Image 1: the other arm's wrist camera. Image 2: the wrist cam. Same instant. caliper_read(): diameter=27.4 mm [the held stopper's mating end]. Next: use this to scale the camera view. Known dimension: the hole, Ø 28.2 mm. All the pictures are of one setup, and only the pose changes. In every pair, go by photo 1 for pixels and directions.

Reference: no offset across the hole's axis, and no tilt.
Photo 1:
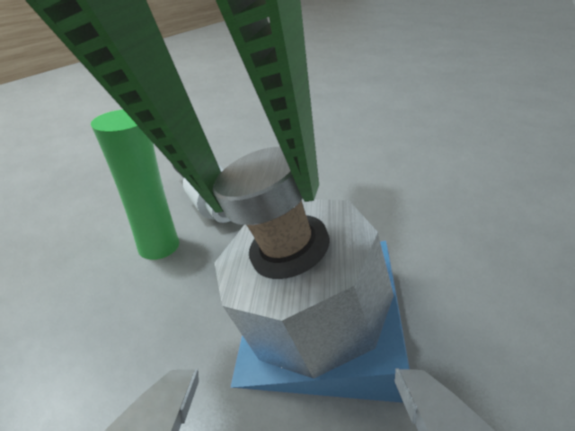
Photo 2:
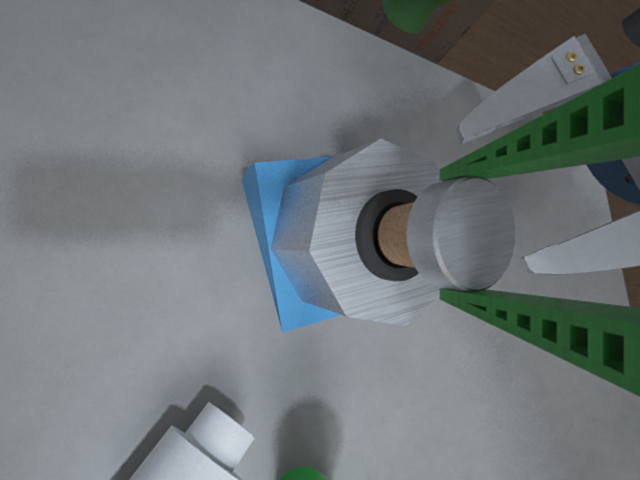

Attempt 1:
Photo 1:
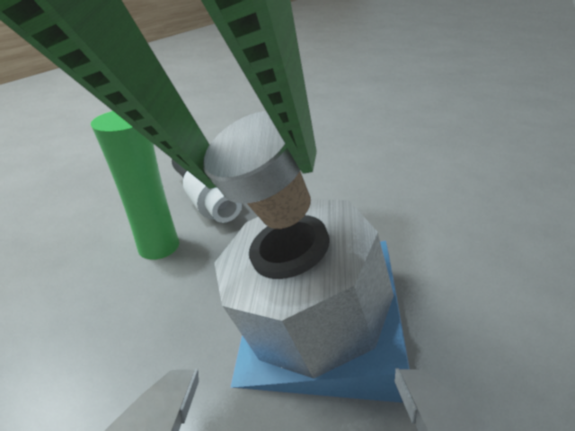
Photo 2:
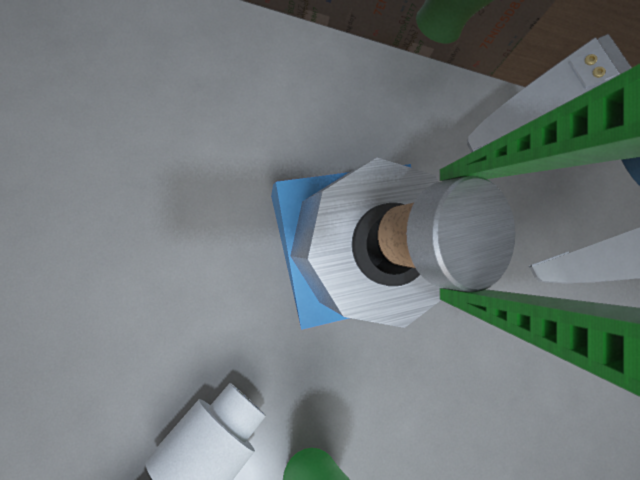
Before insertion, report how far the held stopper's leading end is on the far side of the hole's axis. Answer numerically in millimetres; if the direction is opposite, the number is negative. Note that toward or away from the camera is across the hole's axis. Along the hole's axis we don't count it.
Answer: 2.1

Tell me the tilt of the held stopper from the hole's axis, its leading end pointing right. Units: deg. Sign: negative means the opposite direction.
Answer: 6.5

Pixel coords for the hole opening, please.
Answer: (286, 241)

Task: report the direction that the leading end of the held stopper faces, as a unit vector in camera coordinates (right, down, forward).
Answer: [0.38, 0.61, 0.69]
